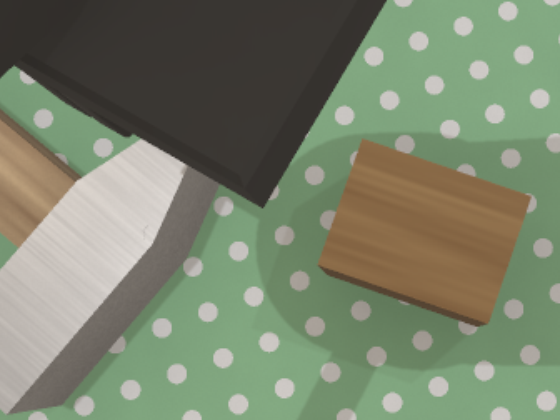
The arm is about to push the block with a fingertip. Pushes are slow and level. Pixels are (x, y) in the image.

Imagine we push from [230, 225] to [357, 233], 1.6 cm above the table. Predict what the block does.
It slides along with almost no turn.
